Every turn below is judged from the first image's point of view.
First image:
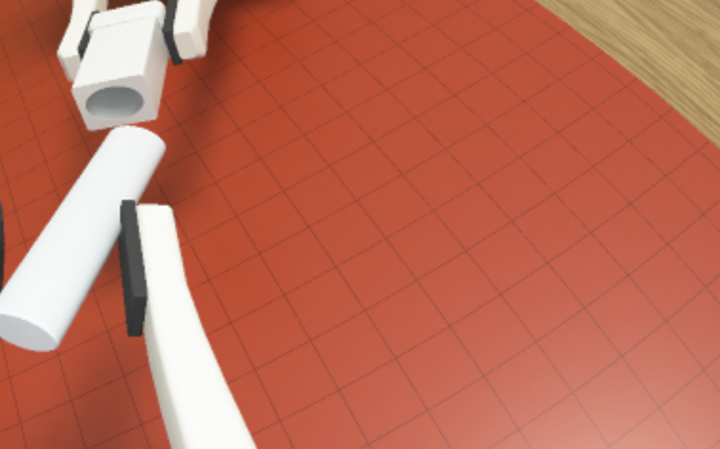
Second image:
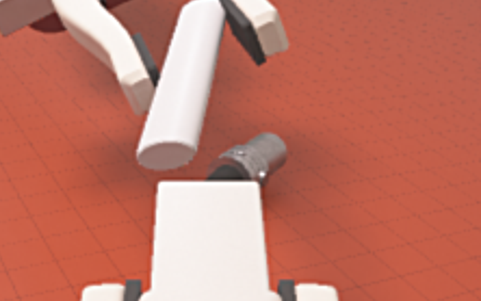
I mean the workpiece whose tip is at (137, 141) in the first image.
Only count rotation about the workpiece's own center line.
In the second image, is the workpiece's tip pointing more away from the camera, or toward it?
Toward
